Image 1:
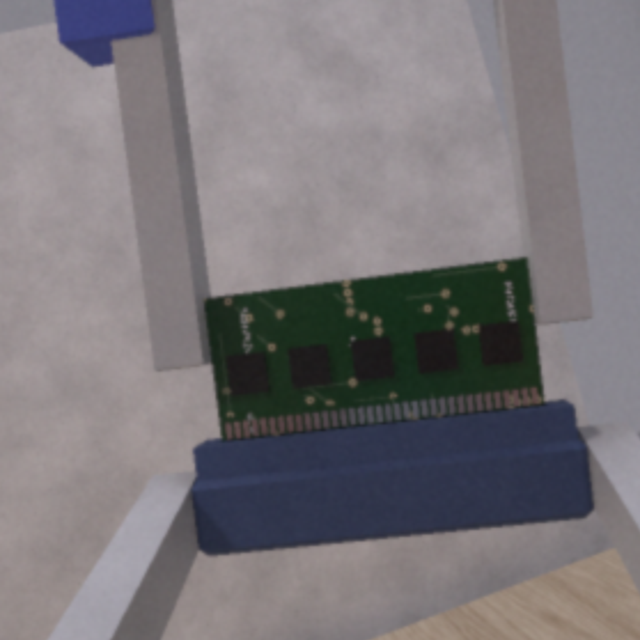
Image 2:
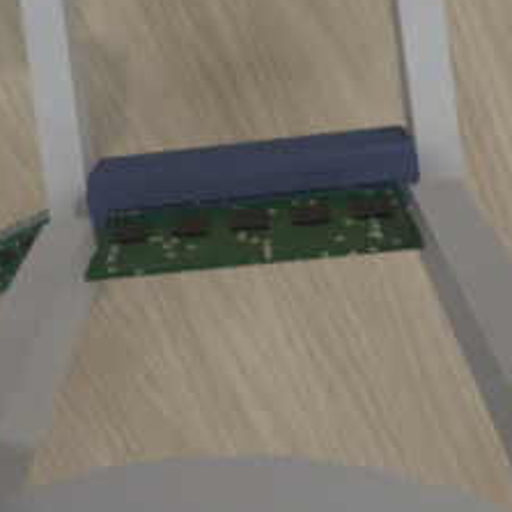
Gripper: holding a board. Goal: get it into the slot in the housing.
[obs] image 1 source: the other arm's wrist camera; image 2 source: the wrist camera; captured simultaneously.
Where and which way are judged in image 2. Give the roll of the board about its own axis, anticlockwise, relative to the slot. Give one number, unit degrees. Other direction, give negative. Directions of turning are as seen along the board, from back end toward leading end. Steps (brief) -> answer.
Across its leading end, its midline runs from (115, 214) to (390, 185)
Matched to the slot, that would run from (115, 214) to (390, 185)
So it's rolled about 0°
=> 0

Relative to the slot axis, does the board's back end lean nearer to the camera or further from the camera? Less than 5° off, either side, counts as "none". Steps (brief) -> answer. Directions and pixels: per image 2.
If it were straight, the board would be seen about 24° from end-on
It's seen about 24° from end-on
Its back end leans 24 - 24 = 0°
=> none
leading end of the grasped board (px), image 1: (380, 423)
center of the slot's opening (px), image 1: (381, 423)
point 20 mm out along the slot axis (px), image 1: (369, 334)
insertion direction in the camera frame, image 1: [0.12, 0.99, 0.03]
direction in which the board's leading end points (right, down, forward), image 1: [0.12, 0.99, 0.03]
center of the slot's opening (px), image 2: (251, 200)
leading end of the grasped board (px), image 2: (251, 200)
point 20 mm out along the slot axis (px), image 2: (251, 235)
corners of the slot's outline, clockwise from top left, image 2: (110, 210), (394, 180), (395, 189), (112, 219)
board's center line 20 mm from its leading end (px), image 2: (251, 236)
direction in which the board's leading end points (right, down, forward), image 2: [0.05, -0.27, 0.96]
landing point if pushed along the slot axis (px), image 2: (251, 200)
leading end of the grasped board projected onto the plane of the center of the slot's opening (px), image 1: (381, 423)
